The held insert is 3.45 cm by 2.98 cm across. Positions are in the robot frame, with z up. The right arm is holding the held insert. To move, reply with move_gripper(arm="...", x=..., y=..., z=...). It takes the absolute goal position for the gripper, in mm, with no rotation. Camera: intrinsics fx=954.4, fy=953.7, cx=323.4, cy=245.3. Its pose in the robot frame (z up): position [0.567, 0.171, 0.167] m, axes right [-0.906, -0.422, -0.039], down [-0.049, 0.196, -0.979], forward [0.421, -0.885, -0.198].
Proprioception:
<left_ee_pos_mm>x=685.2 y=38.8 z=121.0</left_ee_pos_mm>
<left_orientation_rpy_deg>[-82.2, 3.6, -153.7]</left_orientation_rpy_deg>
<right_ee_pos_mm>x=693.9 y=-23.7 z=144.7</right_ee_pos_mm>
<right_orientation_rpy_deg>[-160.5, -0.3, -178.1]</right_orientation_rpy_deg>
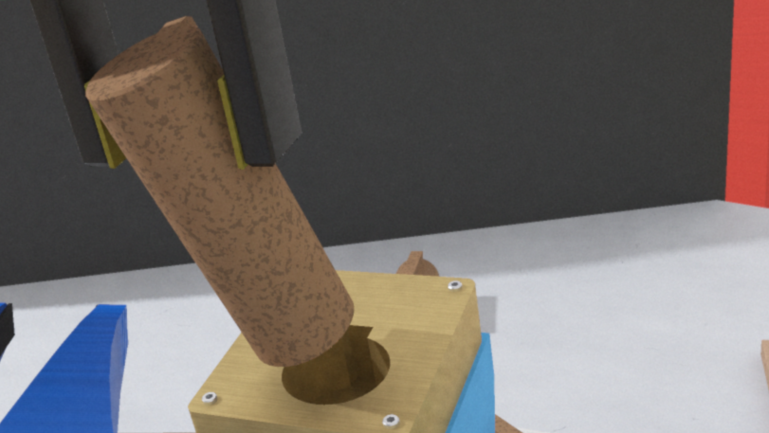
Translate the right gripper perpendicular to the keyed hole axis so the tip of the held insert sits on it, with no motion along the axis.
move_gripper(arm="right", x=687.3, y=-23.8, z=144.7)

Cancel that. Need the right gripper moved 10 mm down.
move_gripper(arm="right", x=693.9, y=-23.7, z=134.7)
